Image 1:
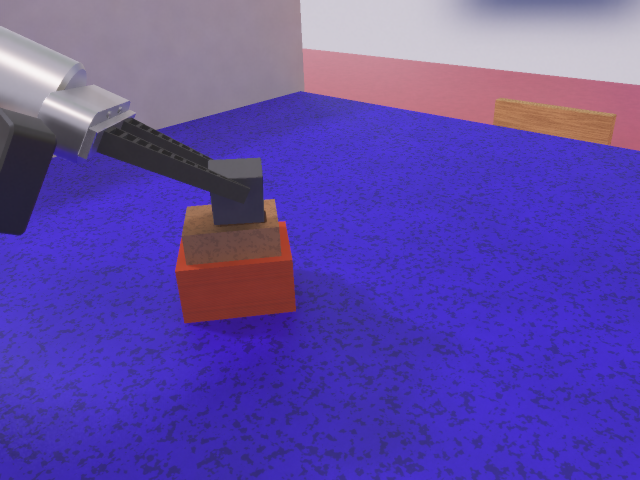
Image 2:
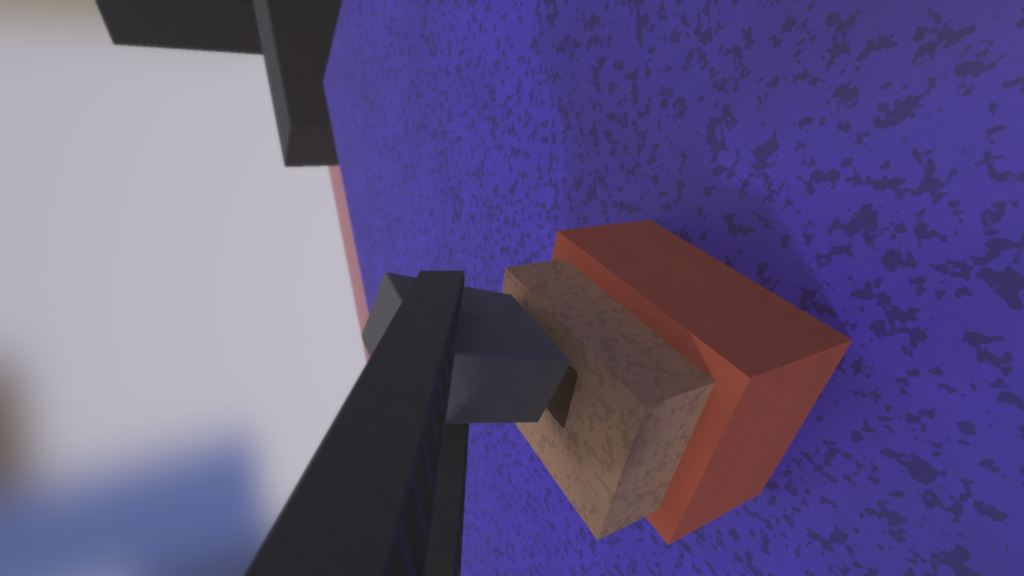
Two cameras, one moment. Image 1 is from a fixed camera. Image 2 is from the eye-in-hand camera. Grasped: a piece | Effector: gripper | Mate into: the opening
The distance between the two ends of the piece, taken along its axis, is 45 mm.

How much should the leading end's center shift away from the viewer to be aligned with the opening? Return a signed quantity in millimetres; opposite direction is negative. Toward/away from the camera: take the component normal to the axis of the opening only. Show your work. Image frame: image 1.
Image 1: leading end at (238,213), opening at (241,218)
Image 2: leading end at (523,354), opening at (537,363)
Let g be the gap along the axis, d the offset away from image 1's camera, and s the offset to the right in image 1
s ≈ -1.6 mm
In image 1 it looks 3.9 mm out along the axis: 0.91 g + 0.41 d = 3.9
In image 2 it looks -3.9 mm across the axis (down is positive): 0.73 d - 0.68 s = -3.9
Solving: g = 7.4 mm, d = -6.8 mm
So: +6.8
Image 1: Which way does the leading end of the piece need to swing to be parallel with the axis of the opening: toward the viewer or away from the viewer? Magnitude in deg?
19° toward
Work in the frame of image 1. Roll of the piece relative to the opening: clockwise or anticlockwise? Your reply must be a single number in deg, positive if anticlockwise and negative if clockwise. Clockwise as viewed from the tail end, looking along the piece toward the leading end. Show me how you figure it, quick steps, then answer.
Across its leading end, its midline runs from (214,215) to (263,212)
Matched to the opening, that would run from (214,215) to (263,212)
So it's rolled about 0°
So: 0
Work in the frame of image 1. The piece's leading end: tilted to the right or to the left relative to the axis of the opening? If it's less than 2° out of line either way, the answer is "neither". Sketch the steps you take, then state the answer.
Leading end at (238,213)
30 mm back along its center line: (236,183)
If it were straight, that would be at (234,177)
The difference has a component of 0.9 px to the right
At about 1.36 px/mm, that's 0.9 / 1.36 = 0.7 mm
Its tail end leans asin(0.7 / 30) = 1° that way, so its leading end points to the left
So: neither
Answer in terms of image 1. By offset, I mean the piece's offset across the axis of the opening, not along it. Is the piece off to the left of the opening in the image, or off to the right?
It's off to the left.
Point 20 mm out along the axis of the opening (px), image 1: (239,195)
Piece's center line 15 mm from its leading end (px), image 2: (484,351)
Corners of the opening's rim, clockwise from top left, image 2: (514,303), (578,373), (563,429), (505,356)
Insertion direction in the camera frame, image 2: [0.86, -0.16, 0.48]
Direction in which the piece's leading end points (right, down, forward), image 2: [0.79, 0.14, 0.60]
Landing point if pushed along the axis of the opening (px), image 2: (543,349)
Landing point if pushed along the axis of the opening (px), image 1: (239,222)
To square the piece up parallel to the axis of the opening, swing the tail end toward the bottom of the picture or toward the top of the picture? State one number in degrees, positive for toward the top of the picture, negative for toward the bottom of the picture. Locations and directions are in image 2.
-15
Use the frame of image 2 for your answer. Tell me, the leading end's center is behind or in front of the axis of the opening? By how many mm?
5.8 mm in front
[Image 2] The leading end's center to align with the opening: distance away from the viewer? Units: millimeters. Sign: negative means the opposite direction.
+5.8
